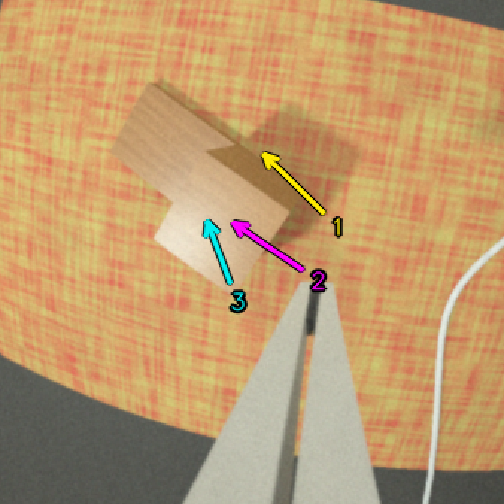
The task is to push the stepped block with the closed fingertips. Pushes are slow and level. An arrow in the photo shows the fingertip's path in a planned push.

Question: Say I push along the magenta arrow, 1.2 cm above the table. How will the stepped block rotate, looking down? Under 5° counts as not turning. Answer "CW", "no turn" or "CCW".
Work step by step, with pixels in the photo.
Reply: The push goes from (301, 269) to (234, 223).
In the photo, it goes mostly left.
The center of mass is at (221, 199). Projected to the push's height, it's at (229, 194).
The push's line passes below the center of mass.
Pushing left, below the center of mass, turns it clockwise.
Answer: CW
